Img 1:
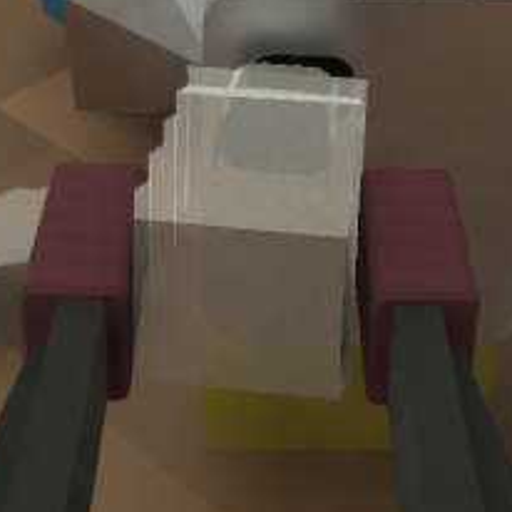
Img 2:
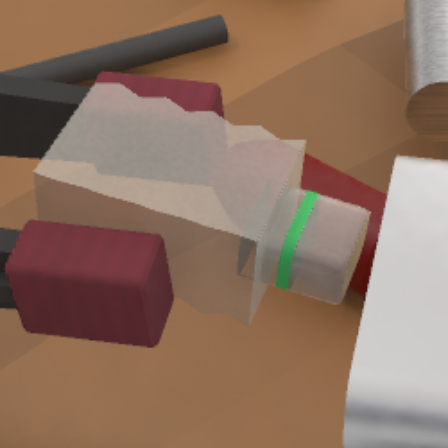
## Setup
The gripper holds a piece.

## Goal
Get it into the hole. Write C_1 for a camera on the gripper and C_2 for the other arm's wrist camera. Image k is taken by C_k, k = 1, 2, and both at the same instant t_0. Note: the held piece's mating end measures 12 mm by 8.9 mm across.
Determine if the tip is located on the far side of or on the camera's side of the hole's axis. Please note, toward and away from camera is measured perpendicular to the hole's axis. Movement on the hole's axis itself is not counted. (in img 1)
camera's side
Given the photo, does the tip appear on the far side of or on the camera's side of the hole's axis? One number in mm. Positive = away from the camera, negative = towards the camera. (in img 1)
-1.4
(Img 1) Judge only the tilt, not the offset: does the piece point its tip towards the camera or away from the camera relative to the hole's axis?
away
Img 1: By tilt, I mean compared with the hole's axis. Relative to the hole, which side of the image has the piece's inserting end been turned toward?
Right
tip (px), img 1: [284, 100]
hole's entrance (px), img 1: [300, 89]
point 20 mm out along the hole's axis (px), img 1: [304, 204]
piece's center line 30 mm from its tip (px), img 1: [249, 255]
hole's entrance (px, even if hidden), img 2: [384, 279]
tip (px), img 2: [355, 257]
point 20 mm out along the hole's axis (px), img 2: [225, 261]
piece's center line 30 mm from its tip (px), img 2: [125, 187]
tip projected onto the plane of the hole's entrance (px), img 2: [387, 261]
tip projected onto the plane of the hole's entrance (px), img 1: [283, 79]
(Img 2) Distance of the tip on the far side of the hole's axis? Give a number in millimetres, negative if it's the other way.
+0.3
